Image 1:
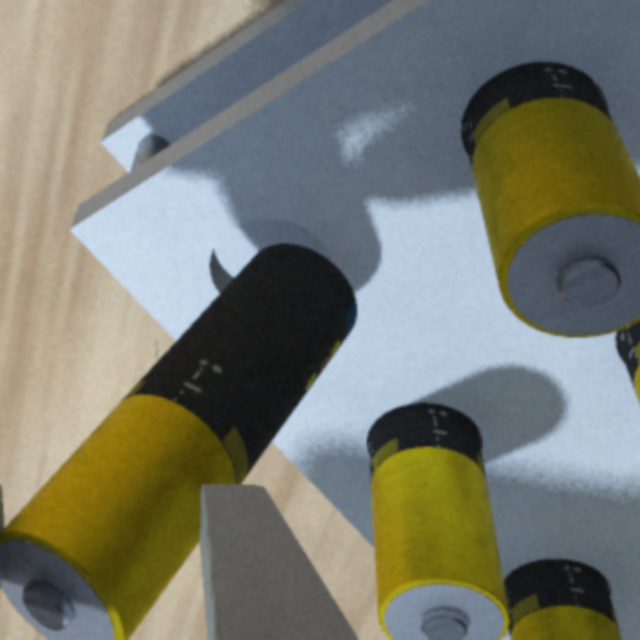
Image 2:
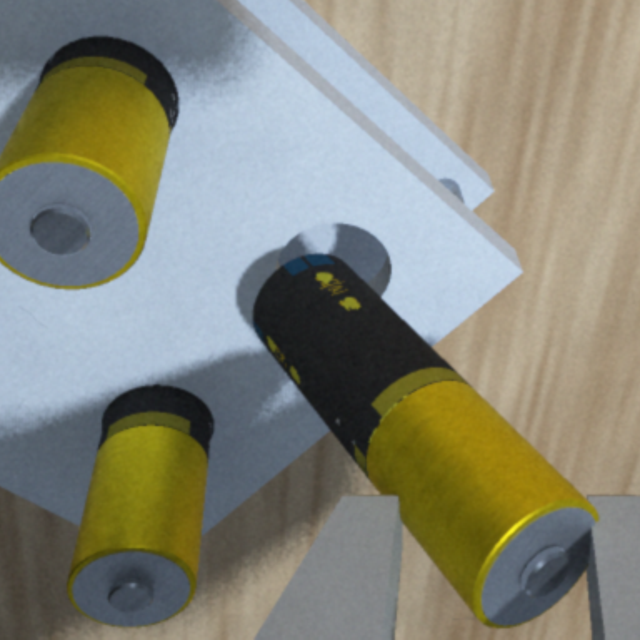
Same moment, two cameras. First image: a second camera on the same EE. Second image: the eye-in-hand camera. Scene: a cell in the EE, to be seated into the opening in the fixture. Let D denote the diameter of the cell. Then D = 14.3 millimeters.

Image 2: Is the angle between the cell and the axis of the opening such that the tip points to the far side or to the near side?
Far side
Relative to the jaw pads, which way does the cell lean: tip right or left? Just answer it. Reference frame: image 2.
Left
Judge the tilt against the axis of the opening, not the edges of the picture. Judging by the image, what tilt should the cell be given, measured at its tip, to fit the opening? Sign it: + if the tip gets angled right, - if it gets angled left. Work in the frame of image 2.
24°
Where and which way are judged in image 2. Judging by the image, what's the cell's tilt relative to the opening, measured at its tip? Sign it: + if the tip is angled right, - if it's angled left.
-24°
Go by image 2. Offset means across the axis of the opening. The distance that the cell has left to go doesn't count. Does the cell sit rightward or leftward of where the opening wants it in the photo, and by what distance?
Leftward, 3.8 mm
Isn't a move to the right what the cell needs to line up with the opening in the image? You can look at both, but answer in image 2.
Yes
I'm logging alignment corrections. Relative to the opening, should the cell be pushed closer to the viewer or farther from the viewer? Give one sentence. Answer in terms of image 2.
It should be pushed closer to the viewer.
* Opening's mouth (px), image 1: [269, 269]
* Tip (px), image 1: [301, 293]
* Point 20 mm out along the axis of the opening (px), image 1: [262, 378]
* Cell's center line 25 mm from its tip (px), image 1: [196, 422]
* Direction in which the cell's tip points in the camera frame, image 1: [0.56, -0.47, 0.68]
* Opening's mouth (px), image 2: [334, 272]
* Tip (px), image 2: [305, 302]
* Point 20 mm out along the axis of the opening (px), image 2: [340, 370]
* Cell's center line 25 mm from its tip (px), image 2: [403, 412]
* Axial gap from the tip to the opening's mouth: 5.2 mm
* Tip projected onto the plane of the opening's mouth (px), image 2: [304, 279]
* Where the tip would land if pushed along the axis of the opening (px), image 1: [302, 268]
